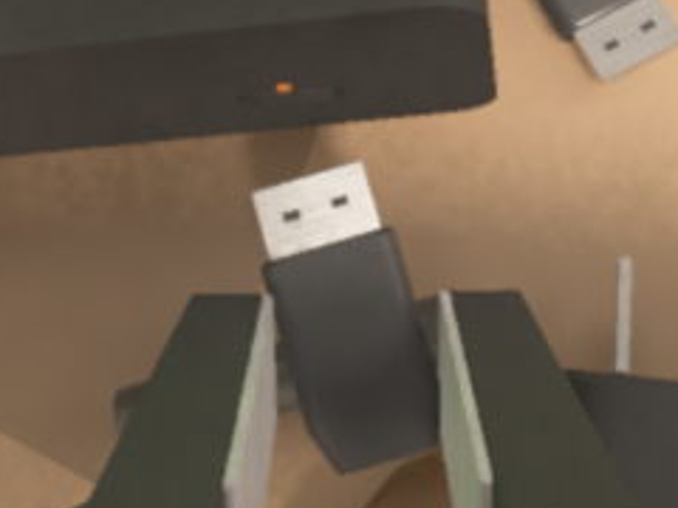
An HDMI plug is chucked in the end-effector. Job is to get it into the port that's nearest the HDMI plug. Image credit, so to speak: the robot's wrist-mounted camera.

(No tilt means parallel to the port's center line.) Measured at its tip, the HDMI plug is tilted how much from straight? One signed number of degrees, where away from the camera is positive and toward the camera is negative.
-11.1°
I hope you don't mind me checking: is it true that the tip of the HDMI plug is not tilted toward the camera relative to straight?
No
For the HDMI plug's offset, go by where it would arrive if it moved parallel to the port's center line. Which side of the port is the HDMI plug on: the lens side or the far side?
the lens side
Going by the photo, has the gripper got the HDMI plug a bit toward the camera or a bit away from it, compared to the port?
A bit toward the camera, 10 mm.
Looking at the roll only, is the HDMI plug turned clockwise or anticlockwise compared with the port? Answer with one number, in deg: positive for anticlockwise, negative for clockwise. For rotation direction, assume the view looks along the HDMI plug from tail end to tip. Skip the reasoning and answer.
-9.9
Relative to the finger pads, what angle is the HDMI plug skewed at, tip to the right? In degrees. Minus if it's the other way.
-15.8
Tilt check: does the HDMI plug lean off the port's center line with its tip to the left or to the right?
Left
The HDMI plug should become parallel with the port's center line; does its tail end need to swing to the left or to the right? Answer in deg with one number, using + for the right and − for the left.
-13.9
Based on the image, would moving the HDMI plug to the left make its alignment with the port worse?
No
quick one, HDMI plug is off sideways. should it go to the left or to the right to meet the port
to the left
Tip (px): (306, 175)
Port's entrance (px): (293, 97)
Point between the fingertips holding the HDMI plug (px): (356, 355)
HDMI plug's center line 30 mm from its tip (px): (373, 407)
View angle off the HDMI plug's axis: 89.5 degrees
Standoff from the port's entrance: 13 mm
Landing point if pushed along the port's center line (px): (302, 75)
